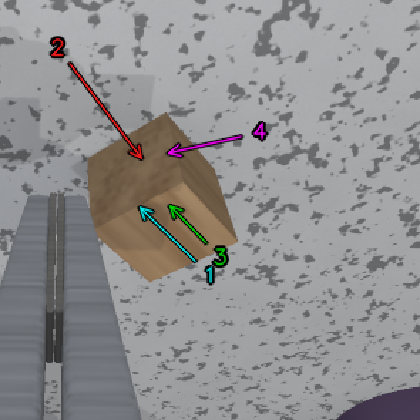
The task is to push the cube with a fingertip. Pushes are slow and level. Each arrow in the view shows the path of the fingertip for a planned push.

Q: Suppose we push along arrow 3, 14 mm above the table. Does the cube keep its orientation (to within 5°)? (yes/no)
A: yes
